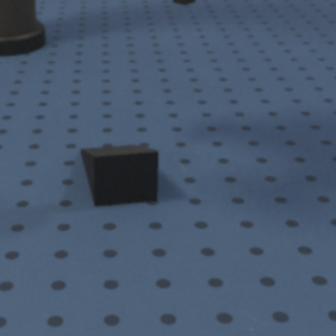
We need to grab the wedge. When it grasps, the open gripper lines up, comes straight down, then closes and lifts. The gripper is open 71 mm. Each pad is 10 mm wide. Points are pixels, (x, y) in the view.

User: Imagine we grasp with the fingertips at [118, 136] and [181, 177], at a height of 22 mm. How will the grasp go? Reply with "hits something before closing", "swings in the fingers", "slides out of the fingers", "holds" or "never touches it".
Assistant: slides out of the fingers
